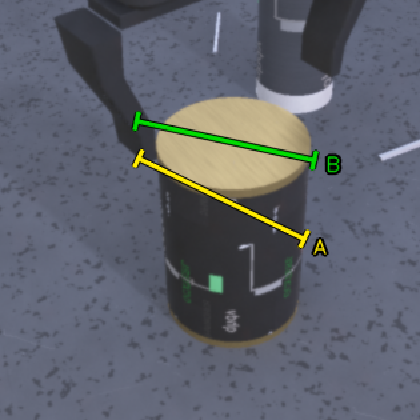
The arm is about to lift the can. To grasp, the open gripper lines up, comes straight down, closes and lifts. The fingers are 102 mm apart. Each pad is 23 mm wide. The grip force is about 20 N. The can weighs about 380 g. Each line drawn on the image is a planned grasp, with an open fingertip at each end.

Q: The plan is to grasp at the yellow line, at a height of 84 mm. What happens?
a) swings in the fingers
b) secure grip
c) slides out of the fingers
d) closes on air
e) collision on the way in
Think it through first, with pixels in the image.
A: Open fingertips: (138, 158) and (304, 239)
Way in: clear.
The fingers overlap it by 26 mm from their tips.
Width at the pads: 72 mm
Once gripped, the pads press on it about 5° from head-on.
Weight: about 380 g
Center of mass: (232, 224), 14 mm horizontally from the middle of where it's gripped
The pads can hold that.
Answer: b
